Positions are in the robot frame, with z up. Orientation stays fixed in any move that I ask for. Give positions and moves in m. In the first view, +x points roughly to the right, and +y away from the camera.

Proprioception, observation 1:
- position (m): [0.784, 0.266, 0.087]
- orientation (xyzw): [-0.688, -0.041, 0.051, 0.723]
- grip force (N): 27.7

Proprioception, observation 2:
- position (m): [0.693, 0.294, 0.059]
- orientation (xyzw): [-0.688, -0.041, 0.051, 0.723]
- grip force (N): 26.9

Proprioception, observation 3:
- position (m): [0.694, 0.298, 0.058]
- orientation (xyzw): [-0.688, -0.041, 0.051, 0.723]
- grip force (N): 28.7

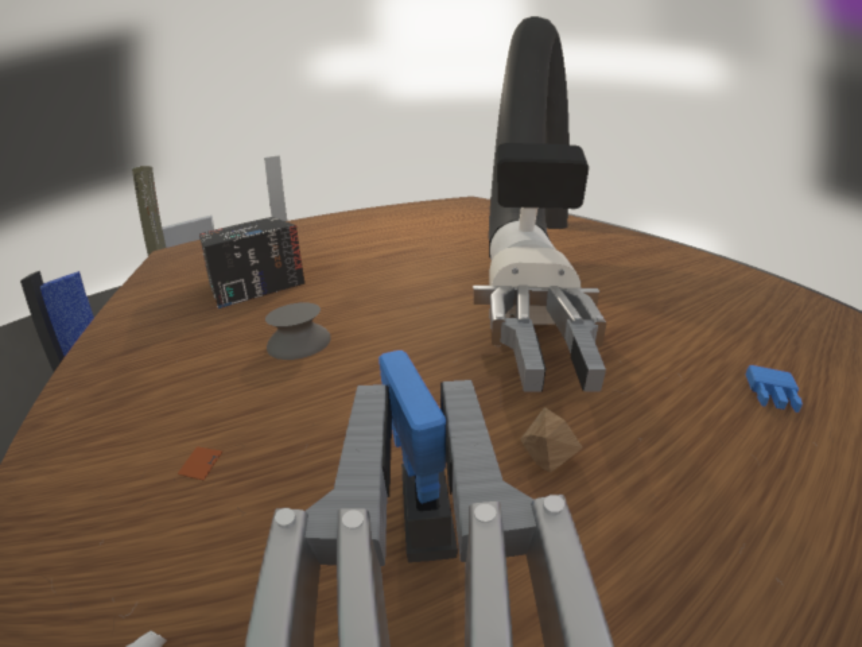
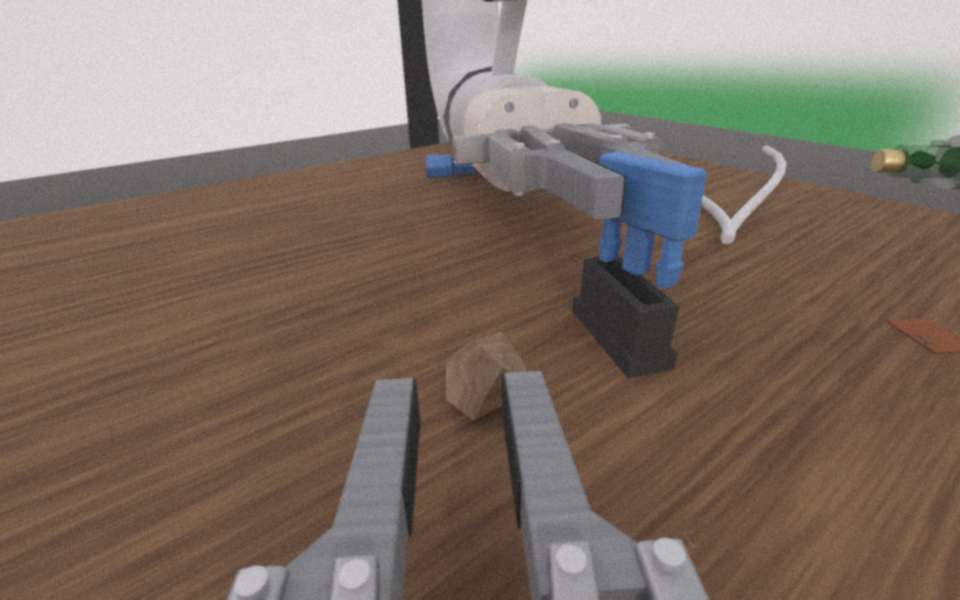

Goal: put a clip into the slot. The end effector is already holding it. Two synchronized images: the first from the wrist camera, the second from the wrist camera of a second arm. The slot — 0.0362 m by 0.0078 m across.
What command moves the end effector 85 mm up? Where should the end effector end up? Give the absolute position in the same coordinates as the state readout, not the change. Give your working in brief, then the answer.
Now at [0.694, 0.298, 0.058]
Move by [0.000, 0.000, 0.085]
x: 0.694 + 0.000 = 0.694
y: 0.298 + 0.000 = 0.298
z: 0.058 + 0.085 = 0.143
=> [0.694, 0.298, 0.143]

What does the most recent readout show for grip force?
28.7 N

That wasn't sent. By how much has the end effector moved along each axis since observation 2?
[0.001, 0.004, -0.001]
